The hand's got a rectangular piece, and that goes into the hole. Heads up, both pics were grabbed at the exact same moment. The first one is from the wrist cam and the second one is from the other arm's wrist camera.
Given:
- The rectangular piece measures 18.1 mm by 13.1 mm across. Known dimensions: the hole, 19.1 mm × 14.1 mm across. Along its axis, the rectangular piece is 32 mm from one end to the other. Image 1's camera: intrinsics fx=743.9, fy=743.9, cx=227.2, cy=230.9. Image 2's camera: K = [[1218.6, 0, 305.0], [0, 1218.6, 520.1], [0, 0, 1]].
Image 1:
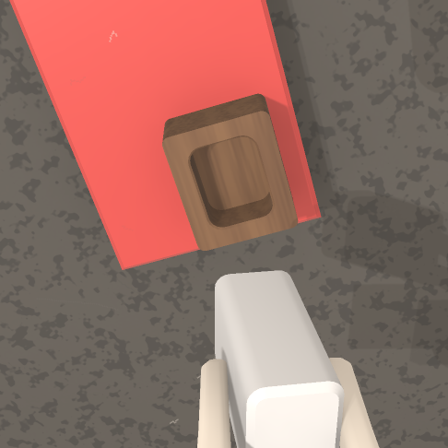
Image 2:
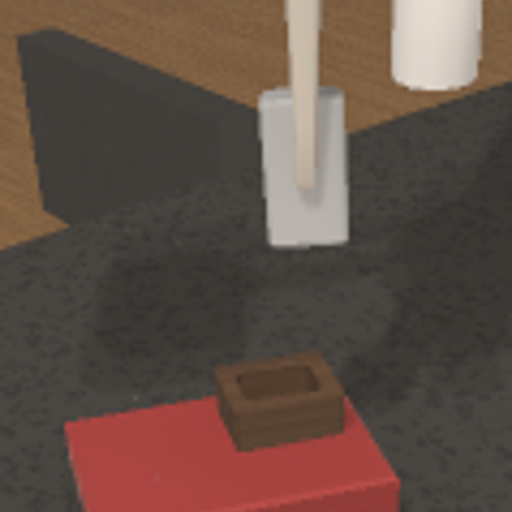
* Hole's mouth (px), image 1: (232, 184)
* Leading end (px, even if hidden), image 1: (251, 315)
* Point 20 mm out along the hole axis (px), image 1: (236, 229)
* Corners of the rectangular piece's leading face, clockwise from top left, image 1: (219, 277), (285, 272), (281, 351), (219, 356)
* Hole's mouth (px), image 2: (278, 381)
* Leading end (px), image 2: (309, 238)
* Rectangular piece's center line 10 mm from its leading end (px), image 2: (306, 194)
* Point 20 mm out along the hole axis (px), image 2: (276, 307)
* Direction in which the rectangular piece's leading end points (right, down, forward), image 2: [0.06, 0.86, 0.51]
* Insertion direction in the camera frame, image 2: [0.02, 0.79, 0.61]
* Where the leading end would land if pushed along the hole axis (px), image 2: (311, 375)
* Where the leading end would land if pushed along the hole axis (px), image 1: (241, 218)
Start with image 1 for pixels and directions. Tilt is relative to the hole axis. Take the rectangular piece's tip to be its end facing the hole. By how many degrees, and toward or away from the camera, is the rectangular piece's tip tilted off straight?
2 degrees, away from the camera.
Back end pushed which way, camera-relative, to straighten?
Away from the camera.
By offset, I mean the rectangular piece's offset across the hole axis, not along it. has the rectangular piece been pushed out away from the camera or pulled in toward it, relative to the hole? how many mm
pushed out away from the camera, 8 mm
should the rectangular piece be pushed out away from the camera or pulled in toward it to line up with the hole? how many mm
pulled in toward the camera, 8 mm
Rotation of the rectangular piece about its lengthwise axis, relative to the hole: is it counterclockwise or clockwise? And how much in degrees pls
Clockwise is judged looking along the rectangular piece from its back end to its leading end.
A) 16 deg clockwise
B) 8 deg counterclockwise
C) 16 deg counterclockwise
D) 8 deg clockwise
A
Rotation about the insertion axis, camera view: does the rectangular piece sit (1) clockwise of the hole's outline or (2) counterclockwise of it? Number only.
1
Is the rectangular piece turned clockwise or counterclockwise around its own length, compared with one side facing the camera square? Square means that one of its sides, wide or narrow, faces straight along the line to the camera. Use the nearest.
Clockwise
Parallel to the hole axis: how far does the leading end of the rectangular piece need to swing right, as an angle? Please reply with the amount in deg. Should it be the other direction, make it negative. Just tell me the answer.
7
